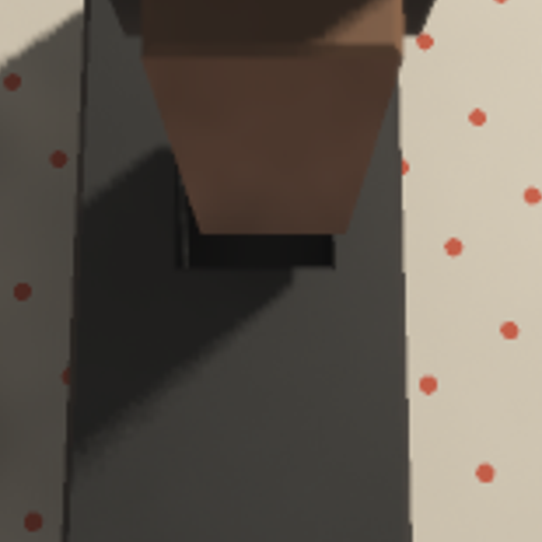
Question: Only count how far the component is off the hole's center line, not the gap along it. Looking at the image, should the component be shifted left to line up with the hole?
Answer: Yes
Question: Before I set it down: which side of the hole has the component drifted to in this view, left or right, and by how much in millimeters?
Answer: Right, 3.3 millimeters
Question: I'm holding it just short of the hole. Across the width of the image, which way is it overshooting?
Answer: To the right.
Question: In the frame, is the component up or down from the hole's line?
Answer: It's up from the line in the frame.
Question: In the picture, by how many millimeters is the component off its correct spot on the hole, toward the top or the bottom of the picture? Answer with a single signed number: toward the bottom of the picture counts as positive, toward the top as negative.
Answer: -2.5 mm
